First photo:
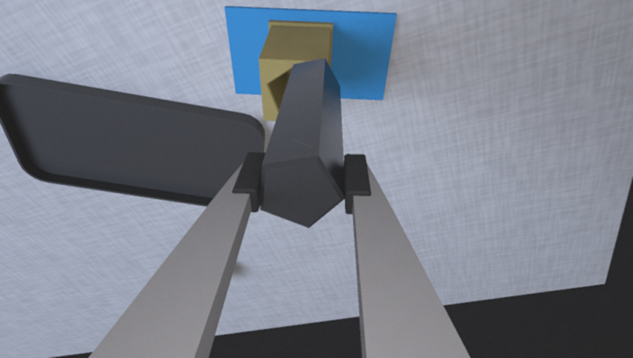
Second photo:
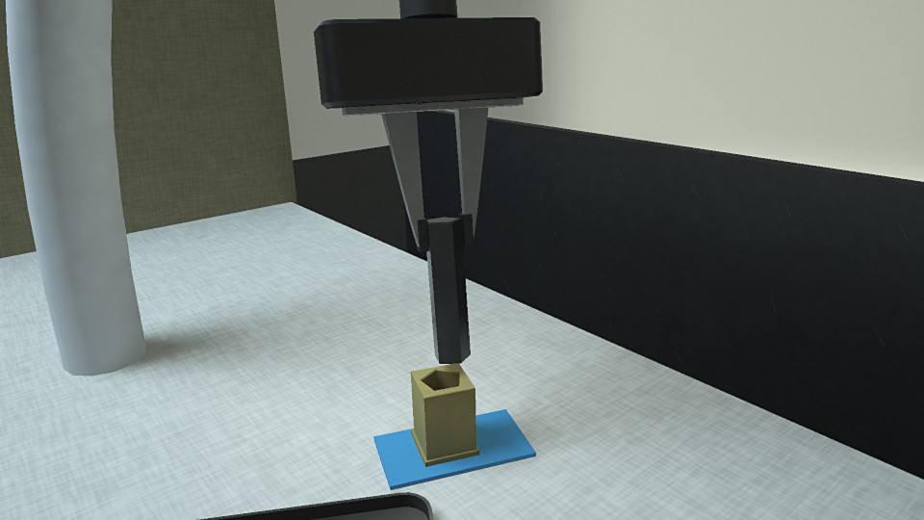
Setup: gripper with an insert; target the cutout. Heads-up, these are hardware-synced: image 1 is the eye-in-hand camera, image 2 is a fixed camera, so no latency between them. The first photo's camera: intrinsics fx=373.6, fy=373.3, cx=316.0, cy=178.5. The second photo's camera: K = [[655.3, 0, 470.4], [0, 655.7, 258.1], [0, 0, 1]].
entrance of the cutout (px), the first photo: (293, 93)
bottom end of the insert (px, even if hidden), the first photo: (313, 81)
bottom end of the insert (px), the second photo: (452, 358)
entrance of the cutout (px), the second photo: (442, 379)
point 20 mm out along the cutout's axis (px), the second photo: (441, 356)
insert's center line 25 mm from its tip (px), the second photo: (450, 328)
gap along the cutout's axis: 0.90 cm
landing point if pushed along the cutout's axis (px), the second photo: (452, 368)
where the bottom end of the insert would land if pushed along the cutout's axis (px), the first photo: (314, 74)

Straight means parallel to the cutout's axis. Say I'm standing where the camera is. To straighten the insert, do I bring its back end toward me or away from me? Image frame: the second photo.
Toward

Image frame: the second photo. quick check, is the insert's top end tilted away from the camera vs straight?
yes

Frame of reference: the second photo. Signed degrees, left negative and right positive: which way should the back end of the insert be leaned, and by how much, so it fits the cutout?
+2°

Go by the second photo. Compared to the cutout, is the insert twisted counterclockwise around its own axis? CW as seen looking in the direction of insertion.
no

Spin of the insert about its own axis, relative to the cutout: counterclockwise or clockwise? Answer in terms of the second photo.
clockwise

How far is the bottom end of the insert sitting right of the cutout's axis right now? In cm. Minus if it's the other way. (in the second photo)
0.83

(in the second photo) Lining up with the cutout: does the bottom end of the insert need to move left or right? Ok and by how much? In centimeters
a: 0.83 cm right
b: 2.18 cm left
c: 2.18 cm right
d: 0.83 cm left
d

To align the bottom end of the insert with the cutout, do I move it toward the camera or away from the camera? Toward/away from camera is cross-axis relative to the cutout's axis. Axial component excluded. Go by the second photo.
toward

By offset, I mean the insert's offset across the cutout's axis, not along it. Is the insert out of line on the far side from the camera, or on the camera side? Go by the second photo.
On the far side from the camera, 15.4 mm.

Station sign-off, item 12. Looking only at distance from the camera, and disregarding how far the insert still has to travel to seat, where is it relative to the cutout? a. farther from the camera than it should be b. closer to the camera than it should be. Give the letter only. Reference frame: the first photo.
b

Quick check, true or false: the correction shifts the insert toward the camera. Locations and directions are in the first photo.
False
